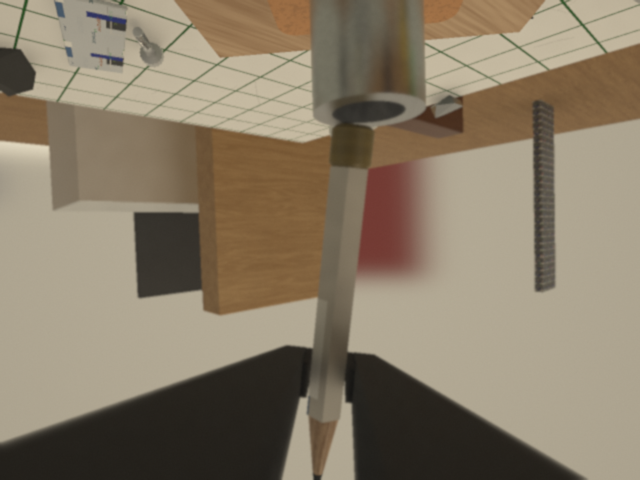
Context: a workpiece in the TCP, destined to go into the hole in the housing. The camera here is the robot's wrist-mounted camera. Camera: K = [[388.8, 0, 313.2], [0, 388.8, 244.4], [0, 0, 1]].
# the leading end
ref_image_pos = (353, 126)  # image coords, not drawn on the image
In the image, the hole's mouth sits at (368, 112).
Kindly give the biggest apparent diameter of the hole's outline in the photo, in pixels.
74
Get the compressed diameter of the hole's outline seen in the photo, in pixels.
22
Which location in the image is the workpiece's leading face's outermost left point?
(336, 125)
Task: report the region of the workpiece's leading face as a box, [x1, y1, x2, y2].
[336, 123, 371, 129]
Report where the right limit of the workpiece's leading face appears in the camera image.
(371, 127)
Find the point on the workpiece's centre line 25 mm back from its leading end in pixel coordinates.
(343, 226)
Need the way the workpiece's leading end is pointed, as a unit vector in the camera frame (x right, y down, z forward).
[0.09, -0.98, -0.16]
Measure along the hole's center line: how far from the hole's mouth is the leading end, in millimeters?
1.2 mm
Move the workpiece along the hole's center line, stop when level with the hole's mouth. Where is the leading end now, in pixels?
(353, 121)
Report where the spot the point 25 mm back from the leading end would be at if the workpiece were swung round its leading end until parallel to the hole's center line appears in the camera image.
(356, 227)
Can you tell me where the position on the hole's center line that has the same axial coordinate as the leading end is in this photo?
(368, 118)
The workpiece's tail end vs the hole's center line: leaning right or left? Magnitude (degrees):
7.9° left
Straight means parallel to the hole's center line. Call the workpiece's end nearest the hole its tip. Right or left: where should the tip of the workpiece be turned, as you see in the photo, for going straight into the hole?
left
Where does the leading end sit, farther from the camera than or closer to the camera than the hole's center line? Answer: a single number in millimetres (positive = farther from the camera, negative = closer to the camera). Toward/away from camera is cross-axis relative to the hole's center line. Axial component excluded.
6.3
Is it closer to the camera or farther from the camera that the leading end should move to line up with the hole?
closer
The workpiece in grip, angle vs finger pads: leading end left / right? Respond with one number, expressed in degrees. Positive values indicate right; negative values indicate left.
0.8
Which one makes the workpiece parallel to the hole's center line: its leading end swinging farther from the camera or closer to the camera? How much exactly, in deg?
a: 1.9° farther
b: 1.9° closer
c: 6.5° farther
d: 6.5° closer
c
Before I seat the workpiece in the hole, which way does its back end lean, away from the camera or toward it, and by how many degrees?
Away from the camera, by 6.5 degrees.
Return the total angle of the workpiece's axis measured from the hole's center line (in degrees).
10.2
